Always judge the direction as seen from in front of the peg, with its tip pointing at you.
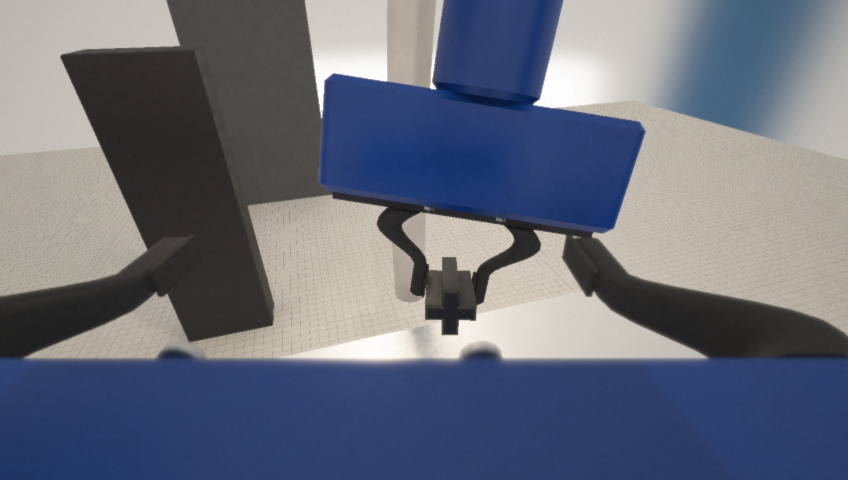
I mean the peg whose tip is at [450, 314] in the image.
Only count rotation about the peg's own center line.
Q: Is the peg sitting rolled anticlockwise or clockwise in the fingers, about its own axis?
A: Anticlockwise

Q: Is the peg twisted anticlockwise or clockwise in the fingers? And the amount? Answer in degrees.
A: Anticlockwise, 9°
